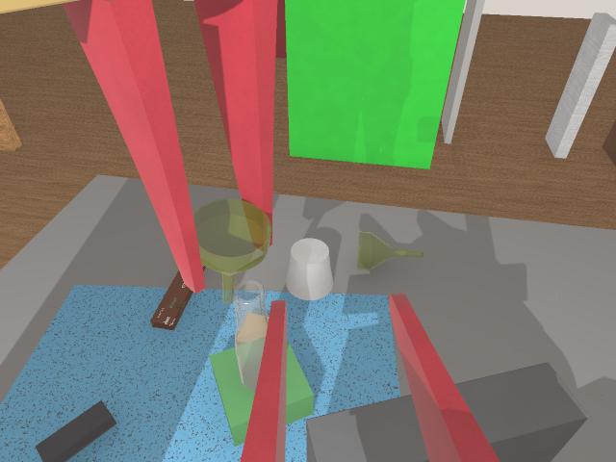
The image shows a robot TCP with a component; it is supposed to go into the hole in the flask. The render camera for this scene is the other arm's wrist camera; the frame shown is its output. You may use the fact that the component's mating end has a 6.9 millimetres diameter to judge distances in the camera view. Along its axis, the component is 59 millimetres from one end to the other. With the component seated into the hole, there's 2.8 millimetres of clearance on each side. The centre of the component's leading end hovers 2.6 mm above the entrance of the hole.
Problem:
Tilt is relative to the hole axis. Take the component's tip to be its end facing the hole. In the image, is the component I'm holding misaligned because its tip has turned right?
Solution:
No
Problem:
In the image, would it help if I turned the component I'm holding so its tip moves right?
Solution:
Yes
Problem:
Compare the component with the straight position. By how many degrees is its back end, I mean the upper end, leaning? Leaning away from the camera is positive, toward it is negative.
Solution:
-8.8°
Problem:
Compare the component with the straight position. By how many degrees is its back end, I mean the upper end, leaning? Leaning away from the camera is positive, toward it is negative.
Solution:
-8.8°
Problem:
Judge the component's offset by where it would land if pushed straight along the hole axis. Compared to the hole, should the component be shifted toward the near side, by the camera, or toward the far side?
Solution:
Toward the far side, 6 mm.
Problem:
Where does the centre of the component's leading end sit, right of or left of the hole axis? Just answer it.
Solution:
left
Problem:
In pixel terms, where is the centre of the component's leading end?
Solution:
(228, 300)
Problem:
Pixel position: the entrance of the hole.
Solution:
(248, 291)
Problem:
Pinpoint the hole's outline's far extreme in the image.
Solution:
(247, 283)
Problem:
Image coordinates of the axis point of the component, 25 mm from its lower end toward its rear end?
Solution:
(229, 272)
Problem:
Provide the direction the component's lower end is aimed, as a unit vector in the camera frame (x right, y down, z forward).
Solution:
[-0.15, 0.67, 0.72]
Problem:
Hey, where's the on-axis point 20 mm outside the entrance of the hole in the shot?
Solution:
(245, 266)
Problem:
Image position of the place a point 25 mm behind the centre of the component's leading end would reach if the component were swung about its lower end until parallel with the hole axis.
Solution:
(222, 268)
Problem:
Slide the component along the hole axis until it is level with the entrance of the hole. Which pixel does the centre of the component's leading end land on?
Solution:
(228, 303)
